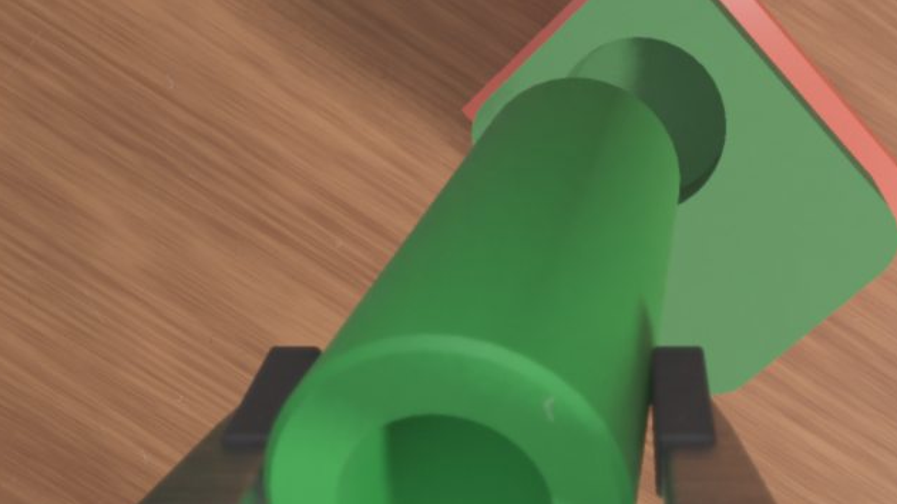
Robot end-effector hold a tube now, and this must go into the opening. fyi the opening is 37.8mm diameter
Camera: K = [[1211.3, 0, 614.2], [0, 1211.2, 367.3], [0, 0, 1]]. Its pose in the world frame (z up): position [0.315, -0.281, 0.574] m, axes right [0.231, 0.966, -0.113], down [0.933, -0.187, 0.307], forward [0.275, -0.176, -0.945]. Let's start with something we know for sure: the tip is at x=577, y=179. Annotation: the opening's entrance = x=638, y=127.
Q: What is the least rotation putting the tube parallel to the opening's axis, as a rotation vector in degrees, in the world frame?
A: [0, -8, 0]
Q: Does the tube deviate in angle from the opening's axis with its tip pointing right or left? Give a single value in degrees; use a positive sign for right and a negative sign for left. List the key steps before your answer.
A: Tip at x=577, y=179
50 mm back along its center line: x=538, y=279
If it were straight, that would be at x=528, y=235
The difference has a component of 8.2 px right
At about 6.82 px/mm, that's 8.2 / 6.82 = 1.2 mm
Its back end leans asin(1.2 / 50) = 1° that way, so its tip points left
Answer: -1
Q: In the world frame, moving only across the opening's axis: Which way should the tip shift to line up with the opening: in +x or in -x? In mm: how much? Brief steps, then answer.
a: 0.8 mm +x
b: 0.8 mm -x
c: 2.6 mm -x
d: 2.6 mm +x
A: Move right ≈ 7.0 mm, along [0.23, 0.97, 0.00]
Move down in the image ≈ -4.3 mm, along [0.97, -0.23, 0.00]
x: 7.0 × 0.23 + -4.3 × 0.97 = -2.6 mm
Answer: c
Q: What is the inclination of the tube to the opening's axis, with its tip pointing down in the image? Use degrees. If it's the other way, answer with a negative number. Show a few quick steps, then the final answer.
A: Tip at x=577, y=179
50 mm back along its center line: x=538, y=279
If it were straight, that would be at x=528, y=235
The difference has a component of 44.0 px down in the image
At about 6.77 px/mm, that's 44.0 / 6.77 = 6.5 mm
Its back end leans asin(6.5 / 50) = 7° that way, so its tip points up in the image
Answer: -7
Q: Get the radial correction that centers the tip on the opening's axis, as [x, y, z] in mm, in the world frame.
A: [-2.6, 7.8, 0.0]
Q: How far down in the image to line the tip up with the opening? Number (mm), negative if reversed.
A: -4.3
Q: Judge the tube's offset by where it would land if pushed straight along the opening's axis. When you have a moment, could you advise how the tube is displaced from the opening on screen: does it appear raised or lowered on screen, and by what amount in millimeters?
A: Lowered, 4.3 mm
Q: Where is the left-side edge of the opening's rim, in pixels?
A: x=552, y=126
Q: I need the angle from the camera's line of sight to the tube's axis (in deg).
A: 18°
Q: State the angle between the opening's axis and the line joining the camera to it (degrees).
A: 9°
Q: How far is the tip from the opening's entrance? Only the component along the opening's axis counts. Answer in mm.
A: Hard to tell when looking along the axis: probably 23 to 51 mm. A look from the side would settle it.
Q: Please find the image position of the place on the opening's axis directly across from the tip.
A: x=615, y=156
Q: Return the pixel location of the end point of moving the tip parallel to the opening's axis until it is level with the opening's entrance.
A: x=606, y=147
